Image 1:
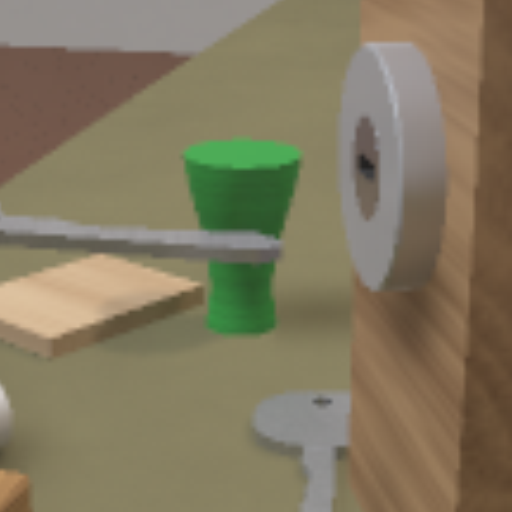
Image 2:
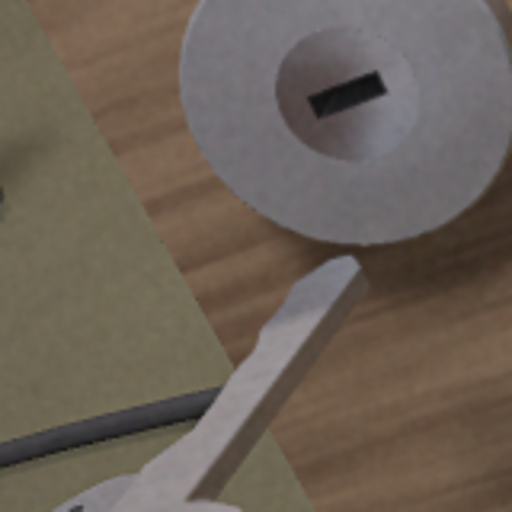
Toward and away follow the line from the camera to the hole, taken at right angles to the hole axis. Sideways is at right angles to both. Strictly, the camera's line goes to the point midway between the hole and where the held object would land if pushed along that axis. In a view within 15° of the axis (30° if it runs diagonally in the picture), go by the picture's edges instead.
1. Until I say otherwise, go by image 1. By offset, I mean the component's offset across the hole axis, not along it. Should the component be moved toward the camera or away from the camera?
toward the camera

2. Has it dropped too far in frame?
Yes

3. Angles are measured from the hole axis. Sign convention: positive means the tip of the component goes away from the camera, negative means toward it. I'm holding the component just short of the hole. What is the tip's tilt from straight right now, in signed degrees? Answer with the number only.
-5.8

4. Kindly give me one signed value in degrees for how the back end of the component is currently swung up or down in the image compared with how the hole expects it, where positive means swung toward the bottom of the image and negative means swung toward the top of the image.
-6.5°

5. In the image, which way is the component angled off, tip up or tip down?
Tip down
